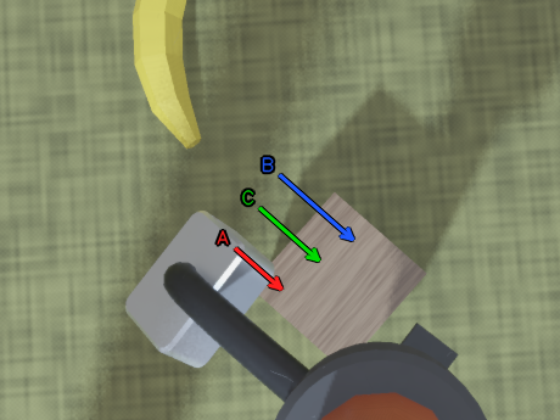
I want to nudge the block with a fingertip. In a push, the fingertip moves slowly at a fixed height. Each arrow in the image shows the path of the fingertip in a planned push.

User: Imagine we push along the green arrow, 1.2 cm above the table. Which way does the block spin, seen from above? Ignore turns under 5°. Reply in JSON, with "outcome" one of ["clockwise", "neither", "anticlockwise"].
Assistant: {"outcome": "neither"}
